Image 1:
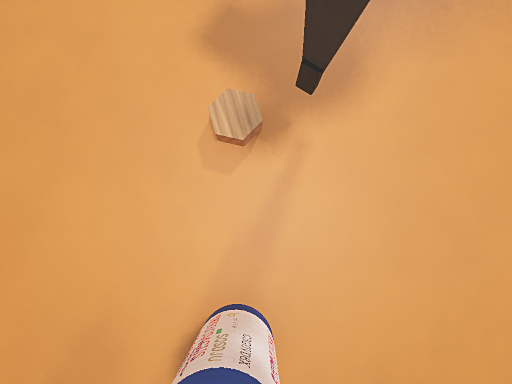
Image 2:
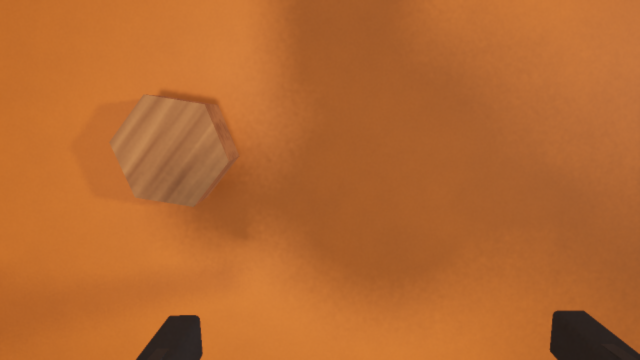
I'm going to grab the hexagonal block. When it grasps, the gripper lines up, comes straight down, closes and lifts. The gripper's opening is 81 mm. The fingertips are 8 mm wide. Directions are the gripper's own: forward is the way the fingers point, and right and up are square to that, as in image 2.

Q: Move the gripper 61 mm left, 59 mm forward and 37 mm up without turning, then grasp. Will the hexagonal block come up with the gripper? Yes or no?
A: Yes

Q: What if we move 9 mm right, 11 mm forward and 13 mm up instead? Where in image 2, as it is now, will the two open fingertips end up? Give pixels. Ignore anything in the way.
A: [245, 266] and [566, 261]

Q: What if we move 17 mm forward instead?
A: [220, 301] and [516, 297]

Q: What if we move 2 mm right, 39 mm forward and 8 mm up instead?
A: [242, 247] and [492, 243]
